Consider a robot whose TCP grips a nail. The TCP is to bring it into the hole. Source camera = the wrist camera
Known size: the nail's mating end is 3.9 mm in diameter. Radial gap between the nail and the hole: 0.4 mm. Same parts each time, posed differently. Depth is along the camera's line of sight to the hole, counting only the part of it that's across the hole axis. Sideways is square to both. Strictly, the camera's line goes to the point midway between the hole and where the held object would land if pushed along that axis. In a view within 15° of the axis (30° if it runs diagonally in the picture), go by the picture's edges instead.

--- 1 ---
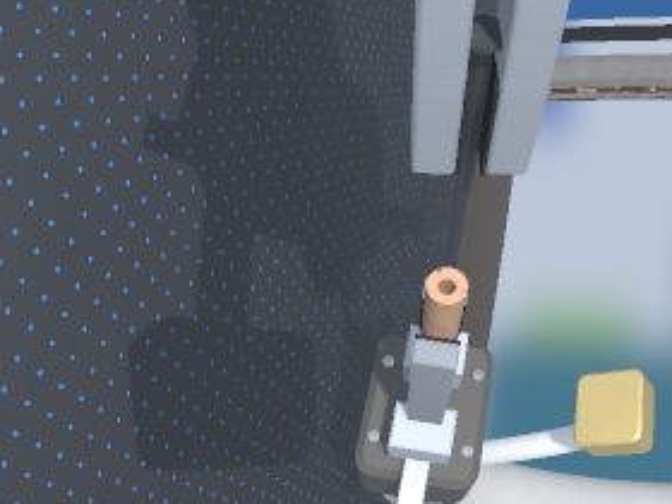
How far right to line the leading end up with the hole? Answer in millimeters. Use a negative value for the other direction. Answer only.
0

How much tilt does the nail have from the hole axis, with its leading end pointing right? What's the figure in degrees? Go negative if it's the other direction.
0.0

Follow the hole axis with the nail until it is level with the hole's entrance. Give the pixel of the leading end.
(447, 285)

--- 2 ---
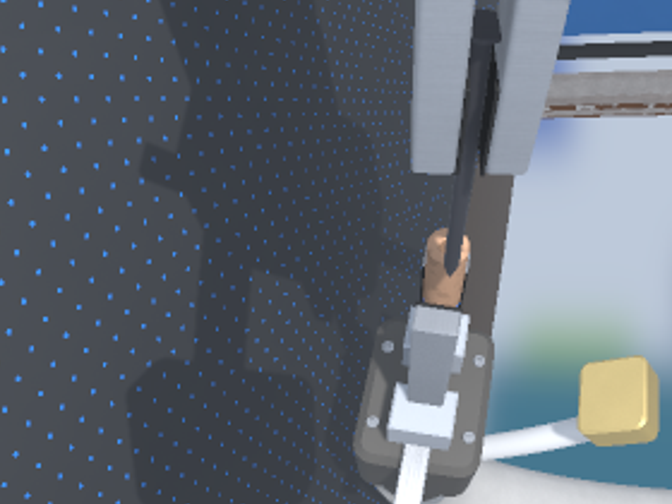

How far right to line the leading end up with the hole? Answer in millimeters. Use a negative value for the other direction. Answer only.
-1

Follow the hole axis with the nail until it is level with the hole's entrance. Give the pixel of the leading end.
(448, 281)

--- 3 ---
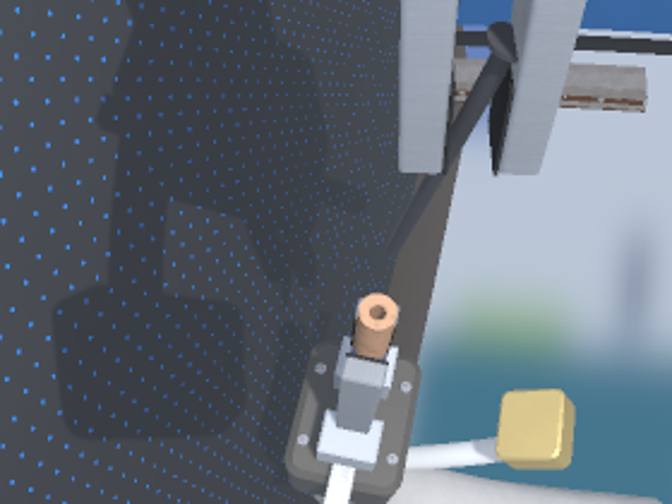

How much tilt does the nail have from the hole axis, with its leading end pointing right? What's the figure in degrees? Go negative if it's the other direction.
-9.1

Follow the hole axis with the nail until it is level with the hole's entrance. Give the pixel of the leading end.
(379, 301)

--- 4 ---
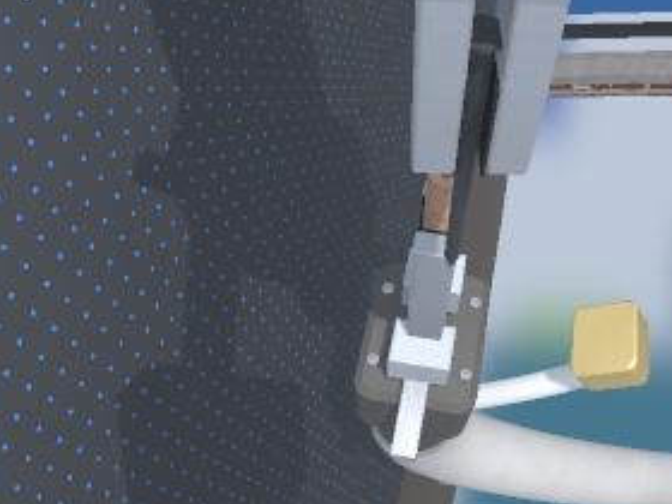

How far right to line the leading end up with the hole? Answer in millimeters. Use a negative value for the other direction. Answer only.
-4

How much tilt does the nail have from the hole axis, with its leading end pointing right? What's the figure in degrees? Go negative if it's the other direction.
0.5

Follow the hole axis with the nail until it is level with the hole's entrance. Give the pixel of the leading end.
(449, 268)

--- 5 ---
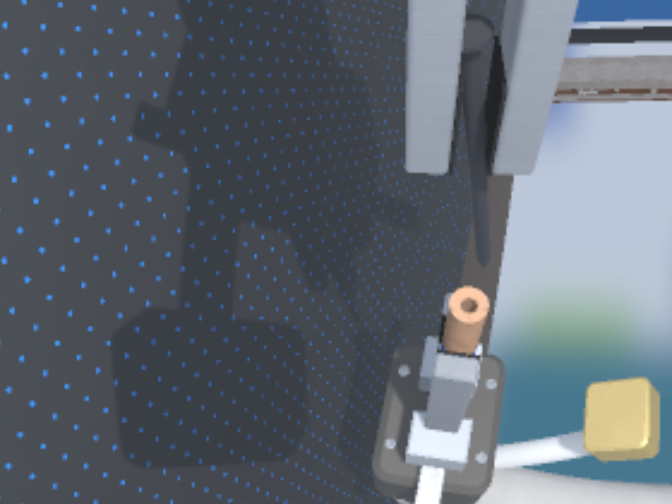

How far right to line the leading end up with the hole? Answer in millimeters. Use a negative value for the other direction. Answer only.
-2

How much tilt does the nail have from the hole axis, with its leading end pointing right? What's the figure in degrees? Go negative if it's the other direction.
8.4

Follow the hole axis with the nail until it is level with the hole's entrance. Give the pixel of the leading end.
(475, 304)

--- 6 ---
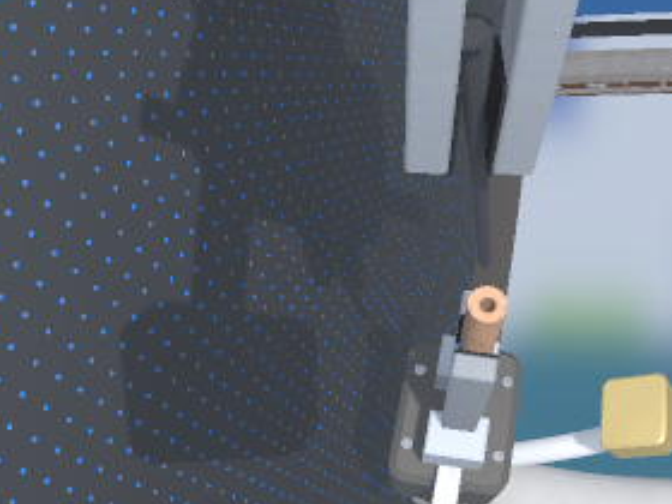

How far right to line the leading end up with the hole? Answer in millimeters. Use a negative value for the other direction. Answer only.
3

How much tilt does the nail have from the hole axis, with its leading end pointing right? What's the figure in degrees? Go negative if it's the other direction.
7.8

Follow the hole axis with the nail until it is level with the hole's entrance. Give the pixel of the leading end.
(477, 302)

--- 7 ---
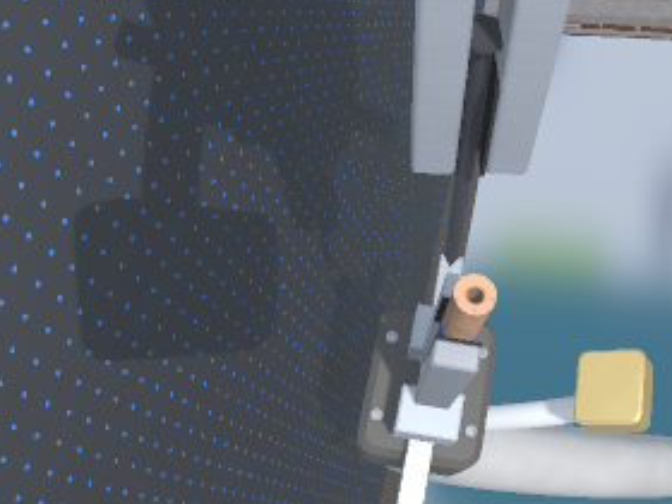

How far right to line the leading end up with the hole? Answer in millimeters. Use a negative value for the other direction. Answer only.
9

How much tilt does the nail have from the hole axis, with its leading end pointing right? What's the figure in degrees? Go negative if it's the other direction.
5.1

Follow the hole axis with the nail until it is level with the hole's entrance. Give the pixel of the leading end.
(448, 272)

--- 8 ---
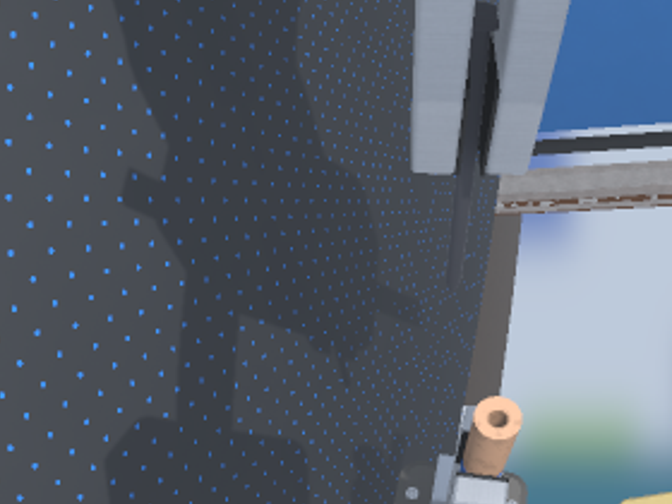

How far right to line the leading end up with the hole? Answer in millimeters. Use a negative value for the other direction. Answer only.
17

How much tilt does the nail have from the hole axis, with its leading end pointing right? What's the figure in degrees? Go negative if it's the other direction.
0.0

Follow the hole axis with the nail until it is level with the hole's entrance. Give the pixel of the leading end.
(449, 311)
